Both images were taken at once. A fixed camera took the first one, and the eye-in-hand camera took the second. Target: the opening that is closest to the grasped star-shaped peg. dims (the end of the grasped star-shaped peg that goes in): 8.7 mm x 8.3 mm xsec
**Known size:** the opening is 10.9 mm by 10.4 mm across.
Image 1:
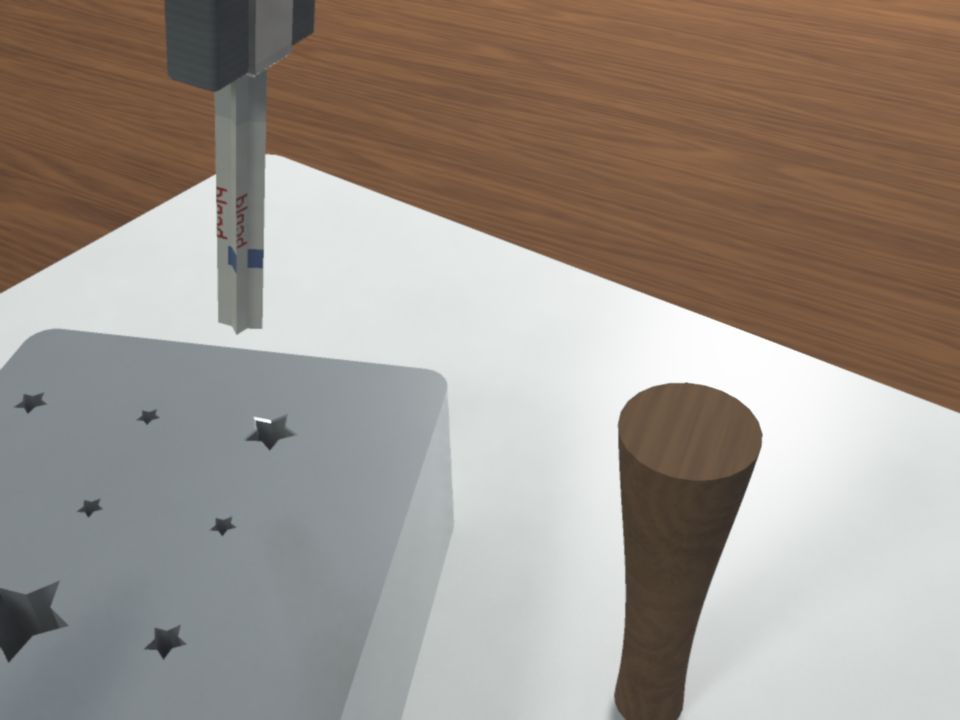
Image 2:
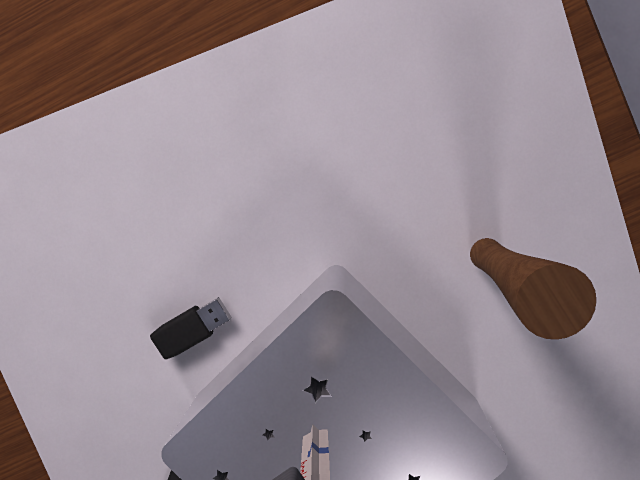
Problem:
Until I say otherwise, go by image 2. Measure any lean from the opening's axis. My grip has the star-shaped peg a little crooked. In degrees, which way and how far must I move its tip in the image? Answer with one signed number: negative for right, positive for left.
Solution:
-3°
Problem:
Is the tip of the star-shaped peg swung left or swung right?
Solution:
It's swung left.
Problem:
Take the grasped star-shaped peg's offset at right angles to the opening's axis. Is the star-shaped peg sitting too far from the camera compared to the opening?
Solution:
Yes
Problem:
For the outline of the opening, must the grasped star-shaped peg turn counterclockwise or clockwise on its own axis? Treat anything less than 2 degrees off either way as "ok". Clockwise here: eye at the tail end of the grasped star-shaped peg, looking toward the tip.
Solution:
Counterclockwise
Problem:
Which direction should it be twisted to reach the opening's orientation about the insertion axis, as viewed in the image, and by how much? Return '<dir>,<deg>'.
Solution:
counterclockwise,10
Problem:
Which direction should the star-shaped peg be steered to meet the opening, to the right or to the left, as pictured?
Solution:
It should be steered to the left.
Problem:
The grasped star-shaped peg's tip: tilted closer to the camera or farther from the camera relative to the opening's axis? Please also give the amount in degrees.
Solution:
9 degrees farther
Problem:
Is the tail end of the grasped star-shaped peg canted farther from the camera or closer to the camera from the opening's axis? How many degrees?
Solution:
9 degrees closer
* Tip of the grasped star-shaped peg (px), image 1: (242, 321)
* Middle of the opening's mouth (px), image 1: (270, 431)
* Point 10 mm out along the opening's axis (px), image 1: (263, 396)
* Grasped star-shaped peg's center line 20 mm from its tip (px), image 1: (242, 234)
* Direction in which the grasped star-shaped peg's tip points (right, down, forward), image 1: [-0.14, 0.78, 0.61]
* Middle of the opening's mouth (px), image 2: (317, 389)
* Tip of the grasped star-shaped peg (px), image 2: (316, 436)
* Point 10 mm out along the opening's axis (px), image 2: (315, 401)
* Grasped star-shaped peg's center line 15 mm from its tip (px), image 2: (316, 456)
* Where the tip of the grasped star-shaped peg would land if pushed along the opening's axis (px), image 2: (321, 393)
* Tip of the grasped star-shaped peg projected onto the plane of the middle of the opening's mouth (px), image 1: (266, 438)
